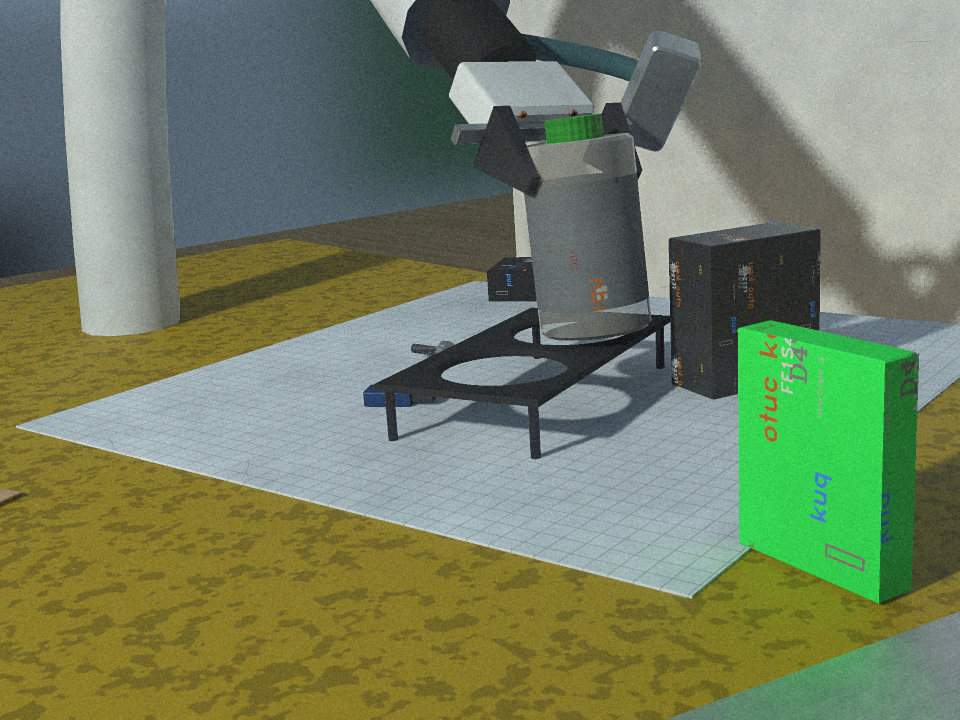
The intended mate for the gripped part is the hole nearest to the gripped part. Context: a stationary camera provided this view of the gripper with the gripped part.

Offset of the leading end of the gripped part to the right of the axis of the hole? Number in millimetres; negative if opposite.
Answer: 14
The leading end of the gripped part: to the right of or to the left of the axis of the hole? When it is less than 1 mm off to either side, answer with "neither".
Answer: Right
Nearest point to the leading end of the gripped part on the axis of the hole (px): [570, 321]
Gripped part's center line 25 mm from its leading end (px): [591, 284]
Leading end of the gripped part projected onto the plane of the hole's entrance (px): [596, 337]
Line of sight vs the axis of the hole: 76.2 degrees
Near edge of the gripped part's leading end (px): [596, 339]
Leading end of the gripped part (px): [596, 329]
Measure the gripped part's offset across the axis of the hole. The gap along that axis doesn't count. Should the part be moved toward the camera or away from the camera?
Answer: away from the camera
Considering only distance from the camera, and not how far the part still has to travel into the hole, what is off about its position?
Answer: It is too close to the camera
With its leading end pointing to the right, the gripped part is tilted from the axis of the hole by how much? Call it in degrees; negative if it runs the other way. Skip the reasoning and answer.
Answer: 4.0
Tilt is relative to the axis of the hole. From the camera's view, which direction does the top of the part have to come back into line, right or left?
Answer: Right
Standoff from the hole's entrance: 5 mm
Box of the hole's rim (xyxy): [513, 316, 628, 343]
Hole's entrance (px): [570, 329]
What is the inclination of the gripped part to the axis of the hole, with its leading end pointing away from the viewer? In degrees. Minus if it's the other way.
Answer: -3.0
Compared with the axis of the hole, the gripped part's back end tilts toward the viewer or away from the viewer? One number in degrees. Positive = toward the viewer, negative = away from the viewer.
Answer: -3.0
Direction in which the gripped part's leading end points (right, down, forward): [0.13, 0.97, 0.20]
